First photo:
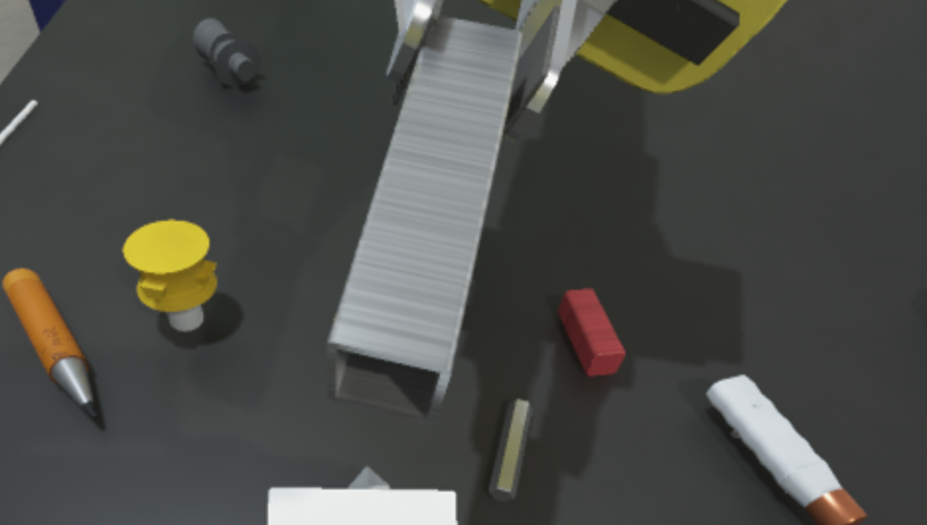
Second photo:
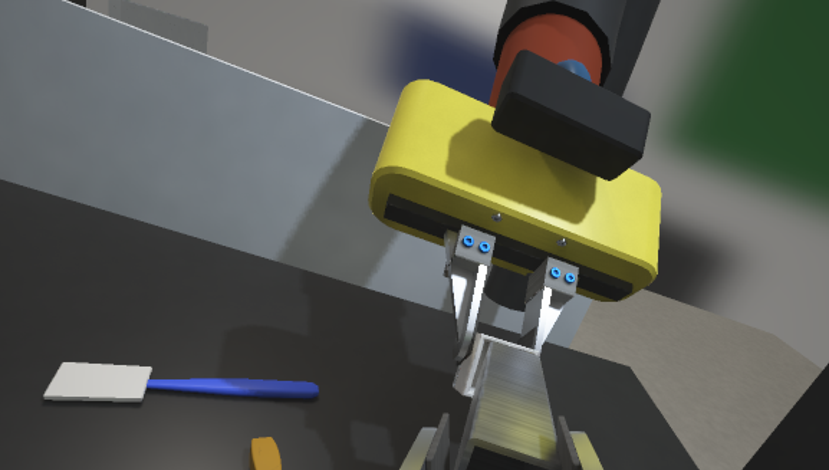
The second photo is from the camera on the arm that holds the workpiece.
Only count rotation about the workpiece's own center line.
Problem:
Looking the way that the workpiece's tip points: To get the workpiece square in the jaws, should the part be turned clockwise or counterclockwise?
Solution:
Counterclockwise
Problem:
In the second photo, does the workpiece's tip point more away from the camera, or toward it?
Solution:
Away
